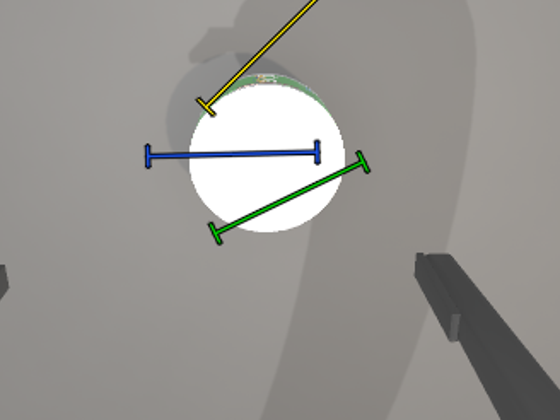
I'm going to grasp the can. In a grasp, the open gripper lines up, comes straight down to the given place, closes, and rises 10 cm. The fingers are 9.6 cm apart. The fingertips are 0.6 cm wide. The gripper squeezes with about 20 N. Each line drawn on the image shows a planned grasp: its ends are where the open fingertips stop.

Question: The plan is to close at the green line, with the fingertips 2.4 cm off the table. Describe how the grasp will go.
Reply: It slips out as the fingers close.
